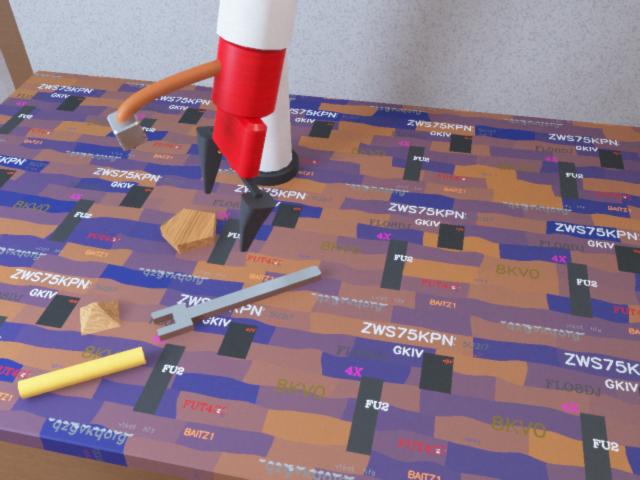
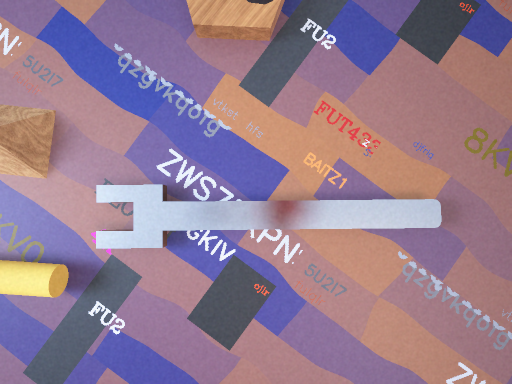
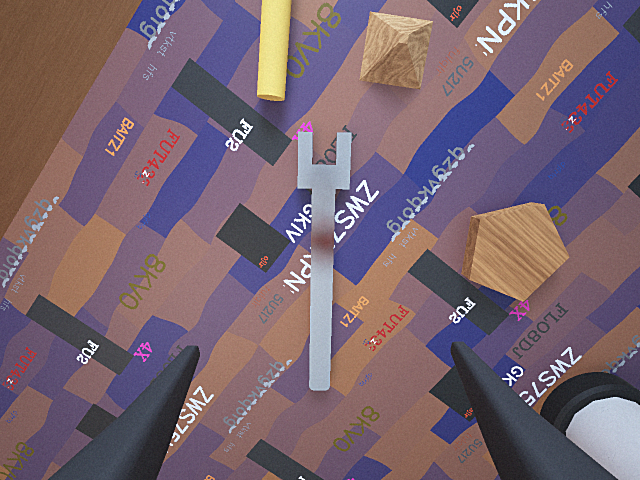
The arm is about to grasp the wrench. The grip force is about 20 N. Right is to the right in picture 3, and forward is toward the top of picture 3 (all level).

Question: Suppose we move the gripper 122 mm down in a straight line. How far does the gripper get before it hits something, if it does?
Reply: All the way
